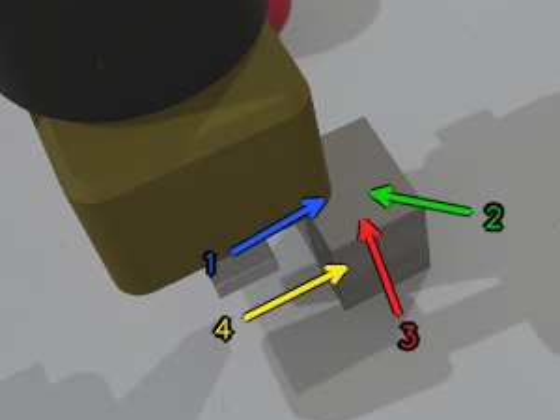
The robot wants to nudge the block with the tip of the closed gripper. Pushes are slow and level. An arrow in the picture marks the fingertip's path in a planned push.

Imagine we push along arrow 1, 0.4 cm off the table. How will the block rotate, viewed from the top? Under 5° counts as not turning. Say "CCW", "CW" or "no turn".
CW
